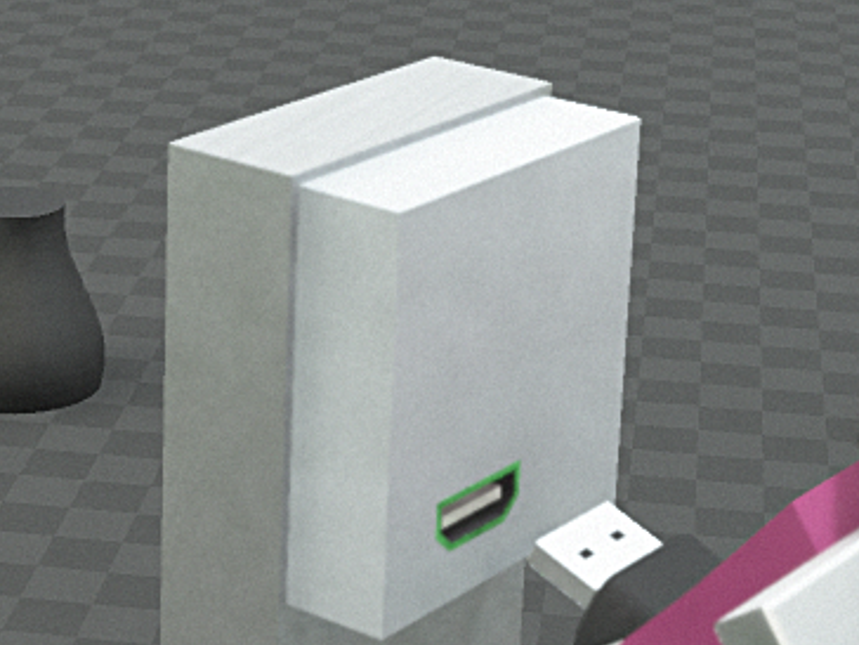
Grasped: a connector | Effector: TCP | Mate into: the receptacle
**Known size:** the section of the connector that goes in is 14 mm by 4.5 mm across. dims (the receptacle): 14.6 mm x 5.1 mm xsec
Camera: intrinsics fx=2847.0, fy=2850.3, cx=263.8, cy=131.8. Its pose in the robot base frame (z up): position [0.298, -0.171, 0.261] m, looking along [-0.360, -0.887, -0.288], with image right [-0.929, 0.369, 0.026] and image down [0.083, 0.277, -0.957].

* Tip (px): (563, 536)
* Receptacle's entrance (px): (478, 508)
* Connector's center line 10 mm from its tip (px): (635, 593)
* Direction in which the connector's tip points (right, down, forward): [-0.72, -0.53, 0.45]
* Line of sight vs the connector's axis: 72.8°
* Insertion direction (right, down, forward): [-0.78, -0.20, 0.59]
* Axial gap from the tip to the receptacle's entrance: 14.4 mm
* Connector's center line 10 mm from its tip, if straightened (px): (643, 563)
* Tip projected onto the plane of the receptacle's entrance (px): (453, 499)

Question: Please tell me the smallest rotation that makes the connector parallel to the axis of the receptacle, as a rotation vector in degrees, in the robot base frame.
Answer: [18, 10, 0]

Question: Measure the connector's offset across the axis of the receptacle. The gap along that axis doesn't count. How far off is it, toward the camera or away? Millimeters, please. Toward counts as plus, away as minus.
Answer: +5.8 mm

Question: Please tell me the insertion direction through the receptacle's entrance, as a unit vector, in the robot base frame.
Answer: [0.49, -0.87, 0.00]

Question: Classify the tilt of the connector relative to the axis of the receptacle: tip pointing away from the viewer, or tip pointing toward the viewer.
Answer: Toward

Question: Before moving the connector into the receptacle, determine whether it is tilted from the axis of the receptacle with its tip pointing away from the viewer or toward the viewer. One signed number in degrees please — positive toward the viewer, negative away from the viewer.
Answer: 10.3

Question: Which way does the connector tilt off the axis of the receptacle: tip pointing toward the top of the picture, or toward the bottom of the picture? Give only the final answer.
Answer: Up

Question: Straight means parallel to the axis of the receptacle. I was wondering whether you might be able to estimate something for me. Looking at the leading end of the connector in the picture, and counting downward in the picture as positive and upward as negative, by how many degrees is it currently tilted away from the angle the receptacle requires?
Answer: -18.6°

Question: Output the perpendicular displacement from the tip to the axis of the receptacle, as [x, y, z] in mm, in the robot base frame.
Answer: [-4.4, -2.5, -2.8]

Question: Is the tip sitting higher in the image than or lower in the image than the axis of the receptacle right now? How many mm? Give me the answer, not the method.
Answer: Higher, 0.1 mm
